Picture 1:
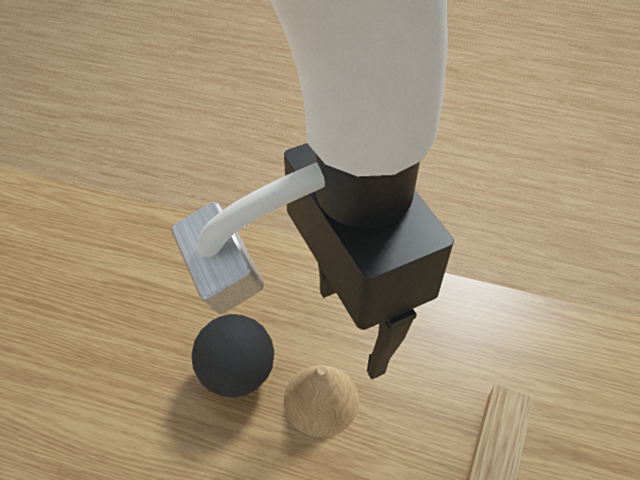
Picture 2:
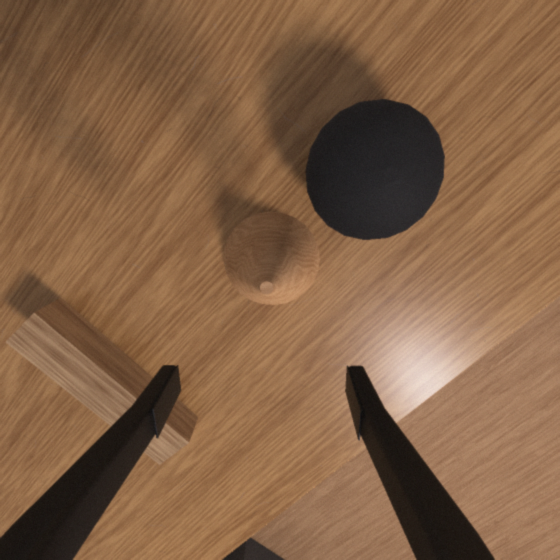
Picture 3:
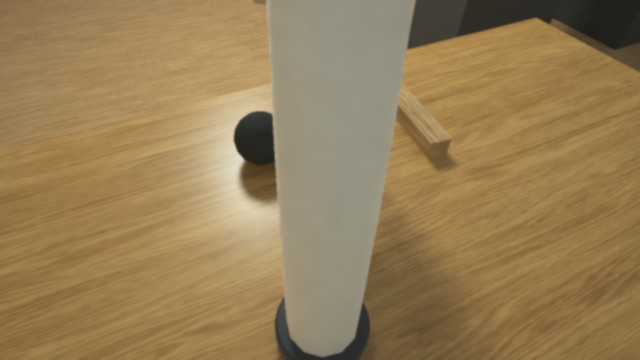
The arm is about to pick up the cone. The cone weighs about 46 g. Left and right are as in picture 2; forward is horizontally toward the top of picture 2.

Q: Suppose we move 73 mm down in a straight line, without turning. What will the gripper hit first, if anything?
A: Nothing
